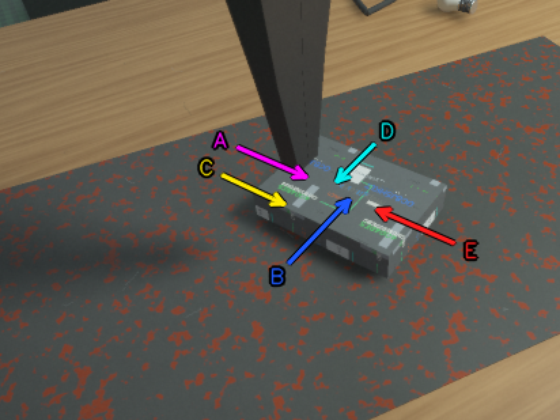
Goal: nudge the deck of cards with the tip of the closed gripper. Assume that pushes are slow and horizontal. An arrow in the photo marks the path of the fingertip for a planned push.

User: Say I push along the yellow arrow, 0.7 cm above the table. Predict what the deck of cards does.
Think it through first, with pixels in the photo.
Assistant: The push goes from [223, 175] to [283, 203].
In the photo, it goes mostly right.
The center of mass is at [349, 200].
The push's line passes below the center of mass.
Pushing right, below the center of mass, turns it counterclockwise.
Answer: It slides, and turns counterclockwise by about 5° (seen from above).
